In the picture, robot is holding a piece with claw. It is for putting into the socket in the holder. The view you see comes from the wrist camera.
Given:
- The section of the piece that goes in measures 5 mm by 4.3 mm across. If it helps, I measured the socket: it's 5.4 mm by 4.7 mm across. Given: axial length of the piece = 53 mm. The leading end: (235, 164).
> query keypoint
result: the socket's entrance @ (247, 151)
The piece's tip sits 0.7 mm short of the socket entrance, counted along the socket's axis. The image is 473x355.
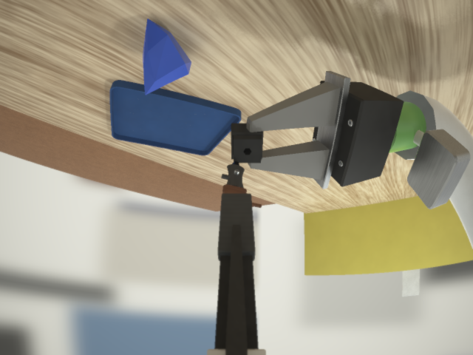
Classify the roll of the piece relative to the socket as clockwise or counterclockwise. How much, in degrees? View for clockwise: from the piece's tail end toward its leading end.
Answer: Unclear from this view: probably between 42.0° clockwise and 7.0° clockwise. I'd look again from closer, or from another side.
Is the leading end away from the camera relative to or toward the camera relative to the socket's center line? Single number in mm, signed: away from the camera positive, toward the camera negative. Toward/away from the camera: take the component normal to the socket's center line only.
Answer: 8.6
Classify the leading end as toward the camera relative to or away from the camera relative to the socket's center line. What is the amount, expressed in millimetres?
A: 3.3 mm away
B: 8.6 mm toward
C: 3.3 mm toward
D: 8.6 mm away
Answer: D
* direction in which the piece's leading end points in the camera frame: [0.02, -0.60, 0.80]
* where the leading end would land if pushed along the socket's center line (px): (235, 163)
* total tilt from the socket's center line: 1.3°
